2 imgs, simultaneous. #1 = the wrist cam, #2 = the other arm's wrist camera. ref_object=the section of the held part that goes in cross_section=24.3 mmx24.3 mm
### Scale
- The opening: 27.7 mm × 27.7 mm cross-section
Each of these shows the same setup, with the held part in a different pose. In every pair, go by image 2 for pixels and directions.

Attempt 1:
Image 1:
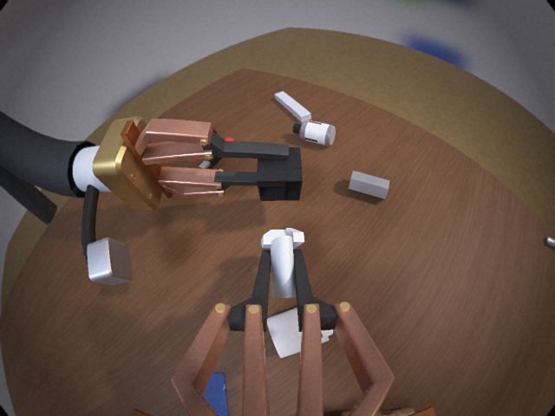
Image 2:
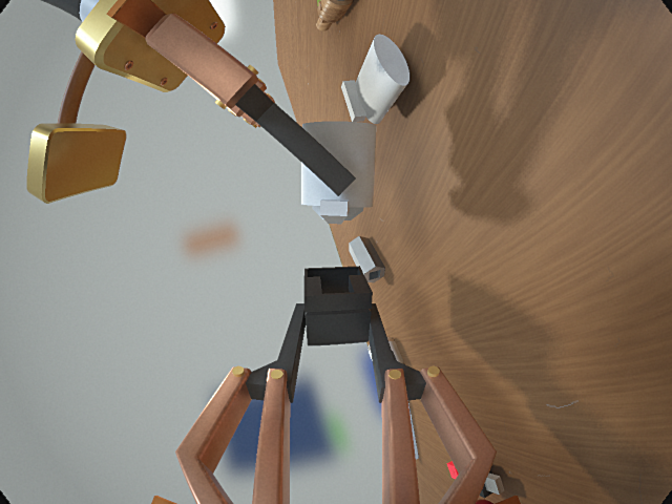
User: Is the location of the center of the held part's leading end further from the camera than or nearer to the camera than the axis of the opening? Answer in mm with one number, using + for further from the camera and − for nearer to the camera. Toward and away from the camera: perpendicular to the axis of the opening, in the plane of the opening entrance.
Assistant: 0.1

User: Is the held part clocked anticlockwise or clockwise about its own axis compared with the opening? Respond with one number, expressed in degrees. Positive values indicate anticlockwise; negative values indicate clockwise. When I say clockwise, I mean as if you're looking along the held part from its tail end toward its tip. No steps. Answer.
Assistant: -12
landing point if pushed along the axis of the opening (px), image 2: (336, 279)
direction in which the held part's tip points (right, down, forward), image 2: [-0.03, 0.95, 0.31]

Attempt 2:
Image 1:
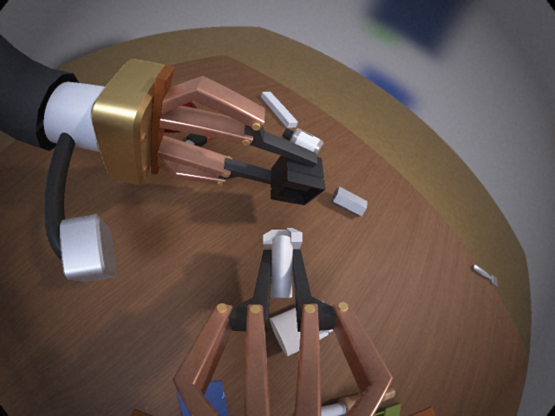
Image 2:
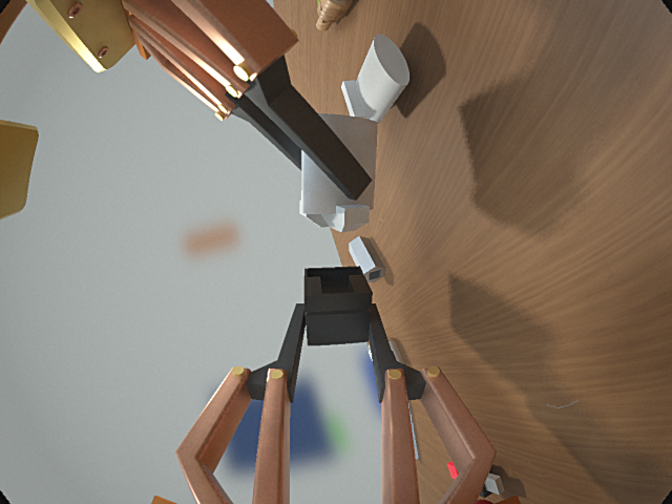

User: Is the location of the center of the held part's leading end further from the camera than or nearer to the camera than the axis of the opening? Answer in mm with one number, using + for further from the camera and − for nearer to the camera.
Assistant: -12.4

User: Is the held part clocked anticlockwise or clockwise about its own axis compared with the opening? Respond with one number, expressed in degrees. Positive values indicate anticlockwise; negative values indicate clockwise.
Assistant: 25
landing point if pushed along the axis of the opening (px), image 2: (338, 291)
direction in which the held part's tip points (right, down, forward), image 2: [-0.03, 0.94, 0.35]

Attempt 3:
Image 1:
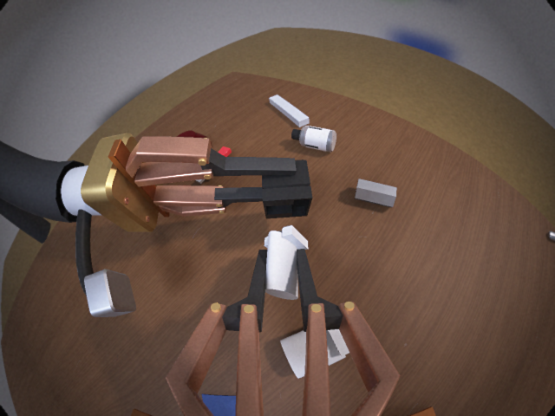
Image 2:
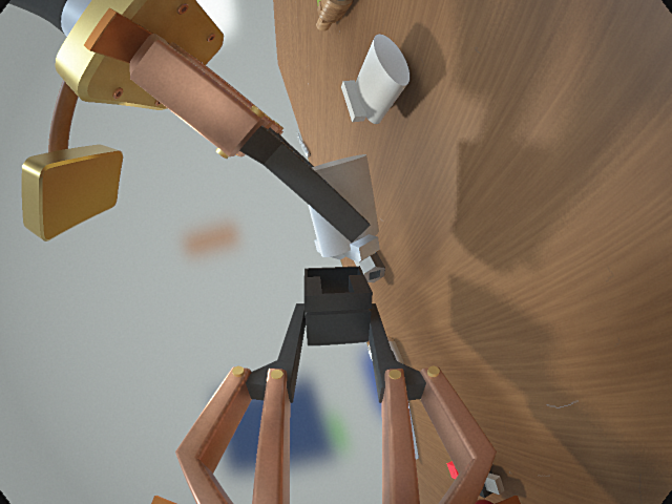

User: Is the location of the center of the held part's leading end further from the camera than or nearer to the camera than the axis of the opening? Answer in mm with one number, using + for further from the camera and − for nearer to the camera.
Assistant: -1.6

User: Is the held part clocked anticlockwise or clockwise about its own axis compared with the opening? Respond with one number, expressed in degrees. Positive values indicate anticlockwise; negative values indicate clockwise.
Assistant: 29
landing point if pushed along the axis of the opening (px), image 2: (353, 281)
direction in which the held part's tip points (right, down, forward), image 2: [0.20, 0.87, 0.45]

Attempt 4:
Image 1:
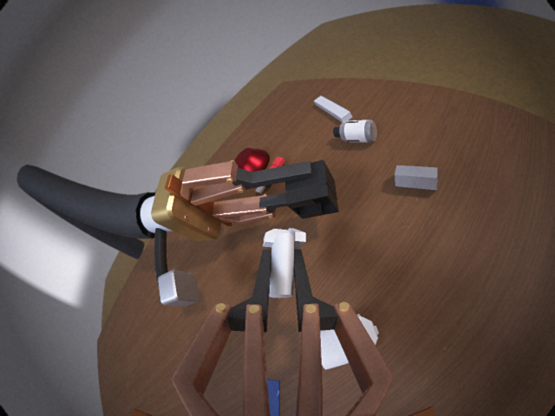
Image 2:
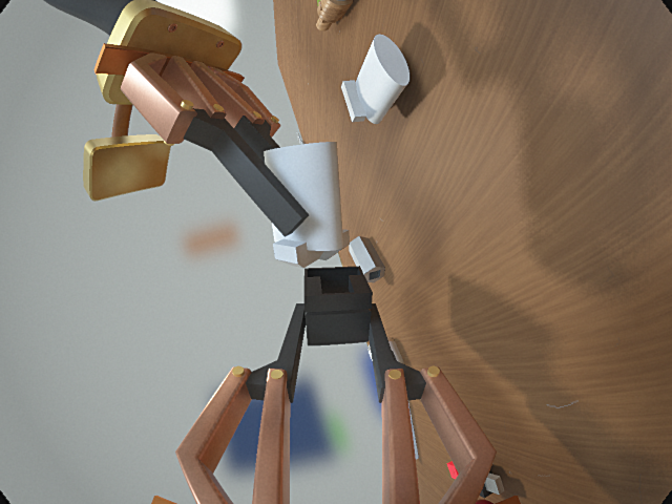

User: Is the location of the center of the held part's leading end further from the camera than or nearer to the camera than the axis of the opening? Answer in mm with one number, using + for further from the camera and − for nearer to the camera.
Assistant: -19.5

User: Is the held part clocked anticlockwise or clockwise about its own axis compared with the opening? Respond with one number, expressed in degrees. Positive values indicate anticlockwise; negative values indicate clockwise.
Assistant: -38
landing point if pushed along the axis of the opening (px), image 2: (310, 300)
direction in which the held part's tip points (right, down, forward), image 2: [0.07, 0.93, 0.35]
